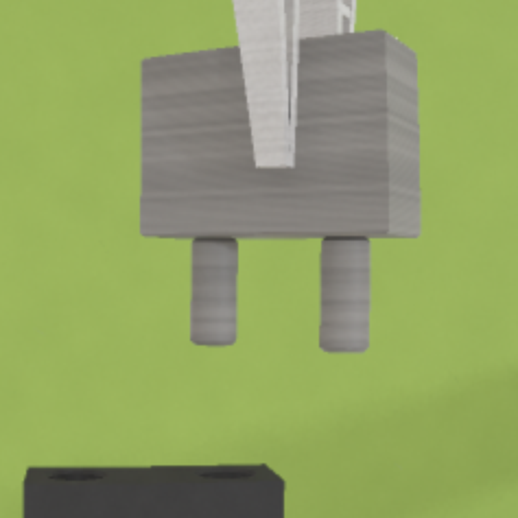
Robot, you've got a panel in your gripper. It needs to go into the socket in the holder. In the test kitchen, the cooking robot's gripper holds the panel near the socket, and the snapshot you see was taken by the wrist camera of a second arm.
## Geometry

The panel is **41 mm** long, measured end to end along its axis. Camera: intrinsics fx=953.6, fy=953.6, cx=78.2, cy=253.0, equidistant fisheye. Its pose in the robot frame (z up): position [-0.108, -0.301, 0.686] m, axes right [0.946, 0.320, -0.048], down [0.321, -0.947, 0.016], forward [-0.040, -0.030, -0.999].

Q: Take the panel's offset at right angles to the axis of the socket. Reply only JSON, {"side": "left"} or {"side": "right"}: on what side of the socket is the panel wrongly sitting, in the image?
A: {"side": "right"}
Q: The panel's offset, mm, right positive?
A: 16.7 mm
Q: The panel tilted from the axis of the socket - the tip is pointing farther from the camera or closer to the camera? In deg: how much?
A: Farther, 2 degrees
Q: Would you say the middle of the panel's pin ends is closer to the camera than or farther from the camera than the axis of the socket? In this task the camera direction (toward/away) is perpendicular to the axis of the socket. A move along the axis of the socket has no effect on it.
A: Farther
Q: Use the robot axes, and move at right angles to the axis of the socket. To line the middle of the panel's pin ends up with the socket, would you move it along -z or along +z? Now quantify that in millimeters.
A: +z, 4.1 mm
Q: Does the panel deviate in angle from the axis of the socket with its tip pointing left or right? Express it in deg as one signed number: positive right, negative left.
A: -1
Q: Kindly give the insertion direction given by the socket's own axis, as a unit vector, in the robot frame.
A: [0.32, -0.94, 0.07]
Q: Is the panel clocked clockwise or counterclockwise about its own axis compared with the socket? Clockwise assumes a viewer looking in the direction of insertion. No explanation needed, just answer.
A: Clockwise
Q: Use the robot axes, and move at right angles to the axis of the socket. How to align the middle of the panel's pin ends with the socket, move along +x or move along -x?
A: -x
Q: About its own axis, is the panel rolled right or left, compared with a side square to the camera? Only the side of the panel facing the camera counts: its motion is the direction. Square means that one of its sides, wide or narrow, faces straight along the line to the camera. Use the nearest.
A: Left
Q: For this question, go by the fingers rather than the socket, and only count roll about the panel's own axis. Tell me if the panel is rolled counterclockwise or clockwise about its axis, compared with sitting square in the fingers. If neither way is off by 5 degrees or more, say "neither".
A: neither
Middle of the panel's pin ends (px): (276, 348)
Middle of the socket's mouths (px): (151, 474)
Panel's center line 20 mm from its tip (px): (278, 201)
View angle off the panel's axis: 85 degrees
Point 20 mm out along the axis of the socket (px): (151, 323)
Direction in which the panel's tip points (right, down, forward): [-0.01, 1.00, -0.02]
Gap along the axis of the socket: 16.5 mm
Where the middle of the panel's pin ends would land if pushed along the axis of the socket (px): (275, 467)
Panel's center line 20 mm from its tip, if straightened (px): (275, 201)
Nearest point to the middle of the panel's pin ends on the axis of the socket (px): (151, 350)
